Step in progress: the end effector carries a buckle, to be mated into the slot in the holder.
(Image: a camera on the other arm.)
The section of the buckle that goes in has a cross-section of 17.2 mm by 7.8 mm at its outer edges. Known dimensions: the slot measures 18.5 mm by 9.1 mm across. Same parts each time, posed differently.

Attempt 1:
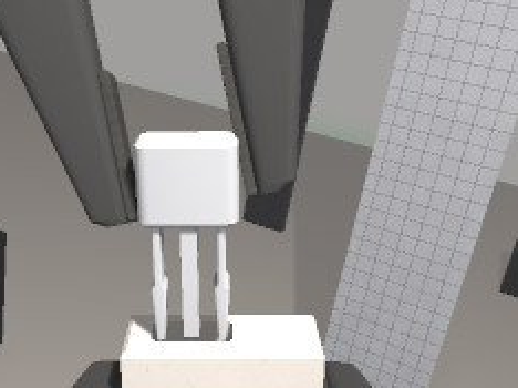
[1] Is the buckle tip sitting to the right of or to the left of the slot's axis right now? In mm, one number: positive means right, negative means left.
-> 0.0
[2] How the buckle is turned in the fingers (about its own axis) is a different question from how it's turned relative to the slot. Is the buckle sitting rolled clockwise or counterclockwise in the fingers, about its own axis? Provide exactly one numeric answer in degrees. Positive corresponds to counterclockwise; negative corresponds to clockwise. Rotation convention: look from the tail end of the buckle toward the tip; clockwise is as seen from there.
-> 0
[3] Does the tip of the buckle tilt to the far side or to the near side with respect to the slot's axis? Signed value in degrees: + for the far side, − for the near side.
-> 0
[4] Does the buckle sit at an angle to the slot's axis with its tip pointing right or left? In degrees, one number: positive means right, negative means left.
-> 1
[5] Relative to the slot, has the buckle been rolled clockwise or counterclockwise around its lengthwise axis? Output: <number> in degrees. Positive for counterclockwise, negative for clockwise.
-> 0
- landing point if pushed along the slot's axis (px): (192, 331)
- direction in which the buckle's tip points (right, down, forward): [0.02, 0.94, 0.35]

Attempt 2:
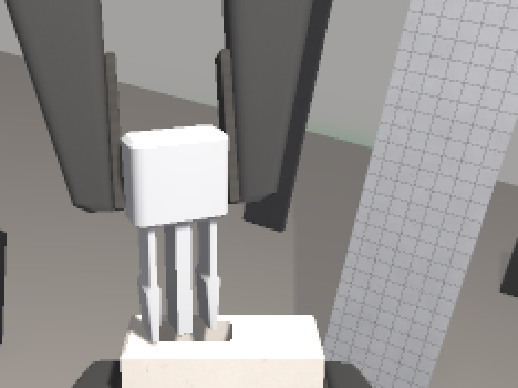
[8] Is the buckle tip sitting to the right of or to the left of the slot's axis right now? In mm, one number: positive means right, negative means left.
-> -2.9
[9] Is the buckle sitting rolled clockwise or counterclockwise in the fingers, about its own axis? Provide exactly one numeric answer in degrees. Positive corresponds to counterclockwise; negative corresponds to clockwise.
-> 12
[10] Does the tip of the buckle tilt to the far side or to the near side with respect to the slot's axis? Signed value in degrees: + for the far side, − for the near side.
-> 0
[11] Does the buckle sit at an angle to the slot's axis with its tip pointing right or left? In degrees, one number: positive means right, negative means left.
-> 0
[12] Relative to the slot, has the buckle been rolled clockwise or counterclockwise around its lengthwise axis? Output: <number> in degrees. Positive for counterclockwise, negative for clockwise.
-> 23
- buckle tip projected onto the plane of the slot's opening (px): (179, 331)
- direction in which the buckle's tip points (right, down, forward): [0.01, 0.94, 0.35]
